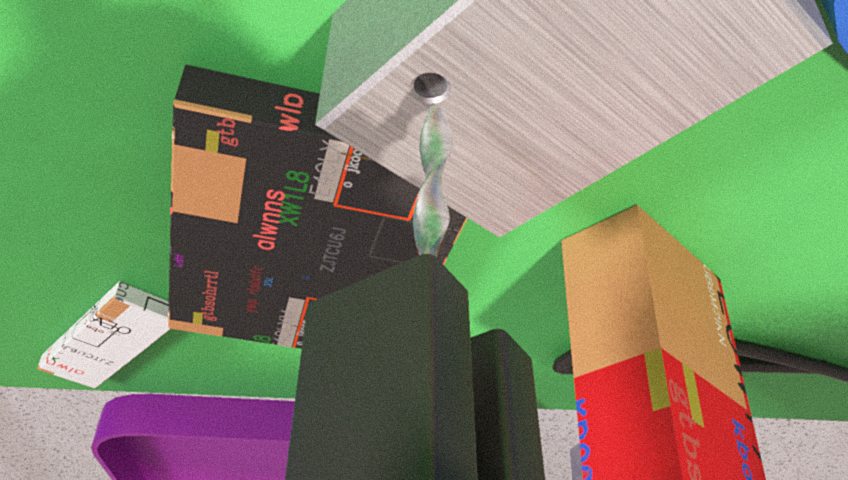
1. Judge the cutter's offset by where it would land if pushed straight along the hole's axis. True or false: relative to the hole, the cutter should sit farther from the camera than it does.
True
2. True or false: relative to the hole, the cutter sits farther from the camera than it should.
False
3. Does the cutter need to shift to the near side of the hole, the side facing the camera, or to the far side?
far
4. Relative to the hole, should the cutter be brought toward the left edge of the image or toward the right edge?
It should be brought toward the left edge.
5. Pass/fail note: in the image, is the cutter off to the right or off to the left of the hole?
Off to the right
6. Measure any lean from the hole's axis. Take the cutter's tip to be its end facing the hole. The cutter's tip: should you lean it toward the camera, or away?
away
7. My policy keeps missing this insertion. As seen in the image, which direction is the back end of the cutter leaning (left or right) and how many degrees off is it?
Left, 2 degrees
